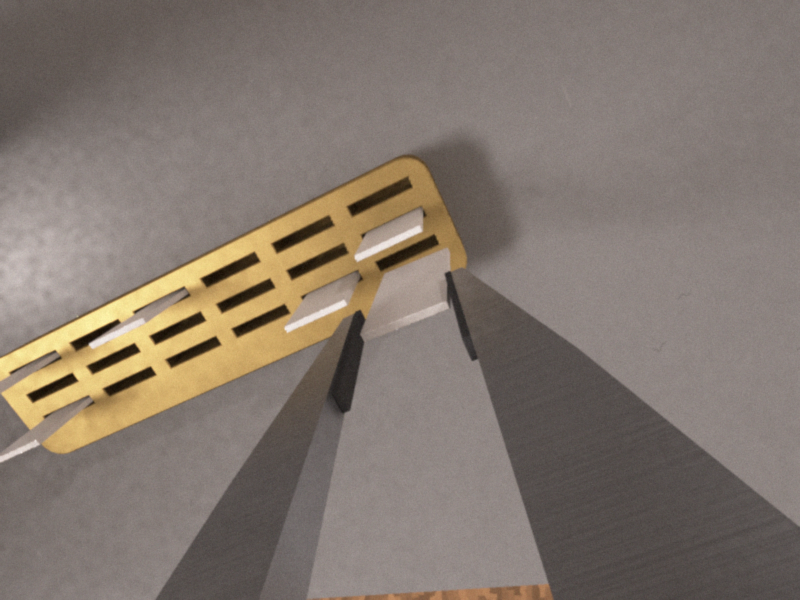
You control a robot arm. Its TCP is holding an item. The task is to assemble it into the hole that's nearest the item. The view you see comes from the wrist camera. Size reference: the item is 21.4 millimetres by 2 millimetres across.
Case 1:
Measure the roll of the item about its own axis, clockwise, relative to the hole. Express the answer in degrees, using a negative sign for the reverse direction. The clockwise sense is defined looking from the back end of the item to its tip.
1

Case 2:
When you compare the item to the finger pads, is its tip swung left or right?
Right

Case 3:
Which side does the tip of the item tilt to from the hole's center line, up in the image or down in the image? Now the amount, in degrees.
Up, 1°

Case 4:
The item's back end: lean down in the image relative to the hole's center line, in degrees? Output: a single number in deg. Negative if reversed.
1

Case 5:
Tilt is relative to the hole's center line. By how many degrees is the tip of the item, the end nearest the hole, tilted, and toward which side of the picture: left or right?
3° to the right

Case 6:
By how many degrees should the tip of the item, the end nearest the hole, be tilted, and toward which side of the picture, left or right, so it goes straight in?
3° to the left

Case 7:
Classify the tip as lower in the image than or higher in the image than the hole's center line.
Higher

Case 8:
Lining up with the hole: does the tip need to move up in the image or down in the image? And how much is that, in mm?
Down, 1.8 mm
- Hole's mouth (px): (407, 253)
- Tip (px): (416, 263)
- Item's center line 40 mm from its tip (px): (407, 308)
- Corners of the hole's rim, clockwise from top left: (375, 262), (435, 234), (439, 244), (380, 271)
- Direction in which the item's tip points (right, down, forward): [0.09, -0.34, 0.94]

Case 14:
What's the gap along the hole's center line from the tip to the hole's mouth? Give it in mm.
Unclear from nearly end-on: about 17 to 36 mm. A look from the side would settle it.
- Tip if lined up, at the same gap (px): (405, 268)
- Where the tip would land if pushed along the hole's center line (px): (417, 248)
